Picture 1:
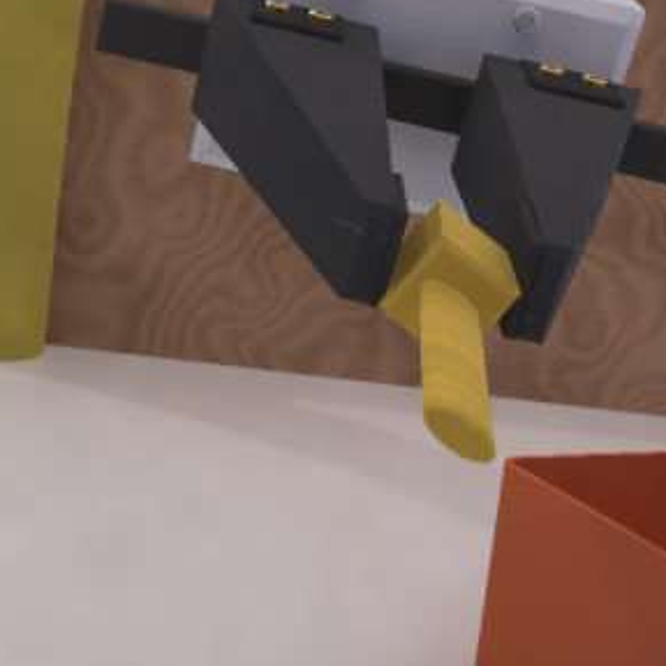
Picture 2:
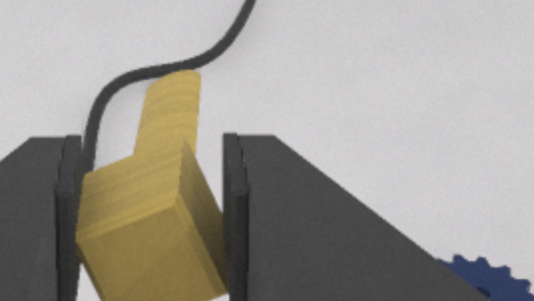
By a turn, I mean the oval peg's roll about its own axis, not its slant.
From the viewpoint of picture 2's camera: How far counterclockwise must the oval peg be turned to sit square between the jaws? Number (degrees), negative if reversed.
-24
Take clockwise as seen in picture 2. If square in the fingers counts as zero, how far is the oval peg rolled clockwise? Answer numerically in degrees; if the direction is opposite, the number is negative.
-24
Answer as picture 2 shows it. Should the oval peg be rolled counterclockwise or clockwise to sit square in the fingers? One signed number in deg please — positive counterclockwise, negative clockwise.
-24
